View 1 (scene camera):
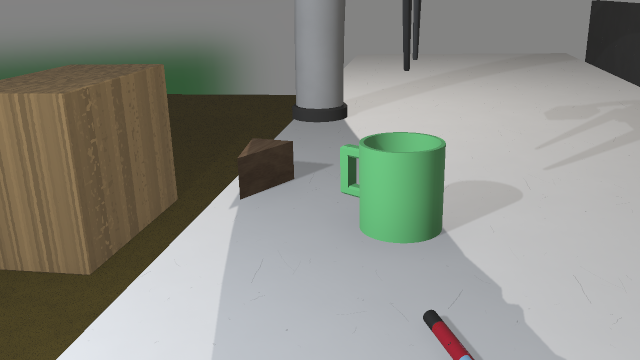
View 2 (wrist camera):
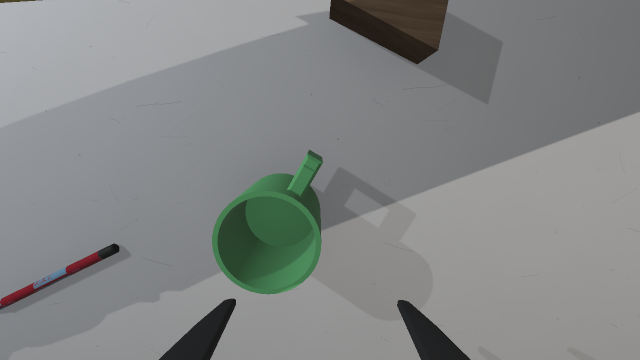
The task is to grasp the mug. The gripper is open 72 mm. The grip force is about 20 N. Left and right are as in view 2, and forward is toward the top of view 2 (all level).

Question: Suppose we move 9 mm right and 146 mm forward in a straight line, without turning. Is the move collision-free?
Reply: Yes
